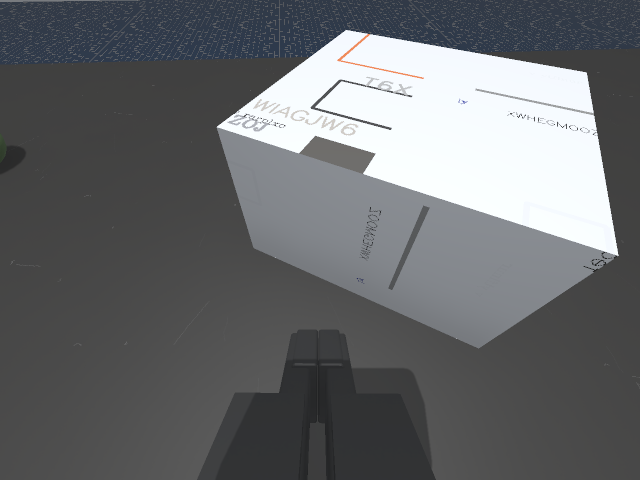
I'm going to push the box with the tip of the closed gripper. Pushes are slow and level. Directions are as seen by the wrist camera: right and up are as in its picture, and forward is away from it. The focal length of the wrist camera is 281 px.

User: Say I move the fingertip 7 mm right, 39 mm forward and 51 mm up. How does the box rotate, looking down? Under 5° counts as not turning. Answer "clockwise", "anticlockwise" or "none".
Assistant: clockwise

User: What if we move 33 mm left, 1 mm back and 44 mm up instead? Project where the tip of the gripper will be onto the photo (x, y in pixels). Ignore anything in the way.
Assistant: [242, 252]

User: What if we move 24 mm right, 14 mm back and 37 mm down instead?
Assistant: [379, 464]

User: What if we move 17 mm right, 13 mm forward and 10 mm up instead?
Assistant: [353, 321]
